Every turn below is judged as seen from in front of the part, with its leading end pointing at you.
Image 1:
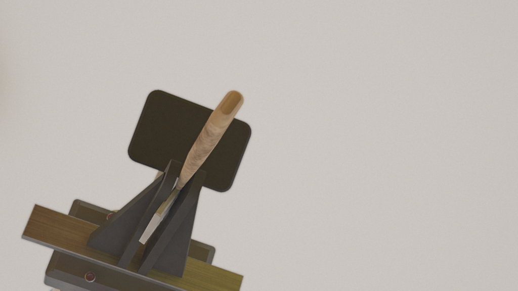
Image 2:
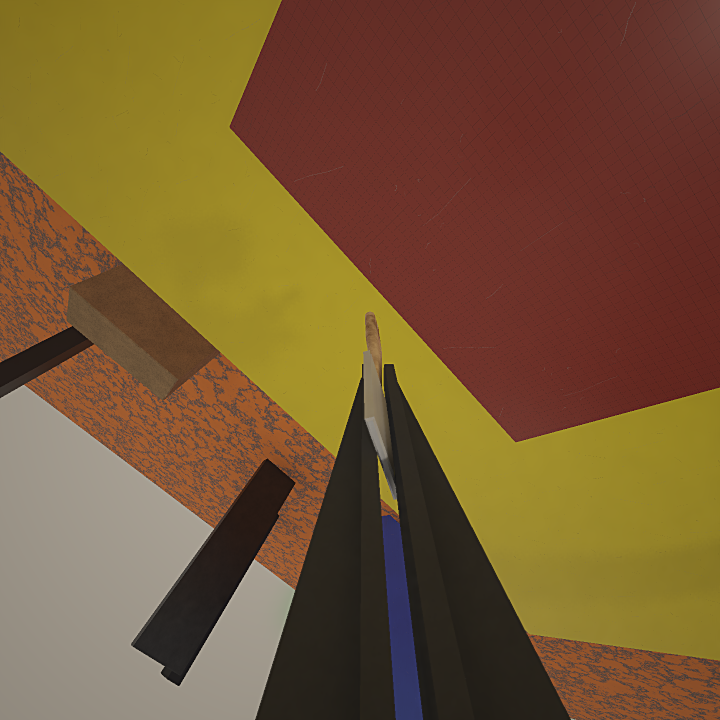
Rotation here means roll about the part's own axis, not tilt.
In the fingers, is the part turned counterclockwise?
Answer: no

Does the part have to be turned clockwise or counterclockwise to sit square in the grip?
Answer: counterclockwise
